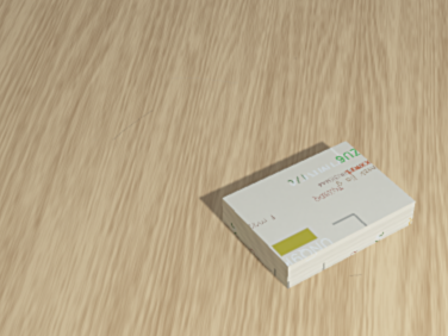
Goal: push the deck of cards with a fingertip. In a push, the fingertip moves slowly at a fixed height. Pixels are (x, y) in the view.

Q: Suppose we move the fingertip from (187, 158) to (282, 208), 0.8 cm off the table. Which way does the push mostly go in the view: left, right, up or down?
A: right

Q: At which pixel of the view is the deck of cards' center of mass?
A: (318, 210)

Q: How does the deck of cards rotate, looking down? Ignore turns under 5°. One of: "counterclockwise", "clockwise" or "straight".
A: counterclockwise
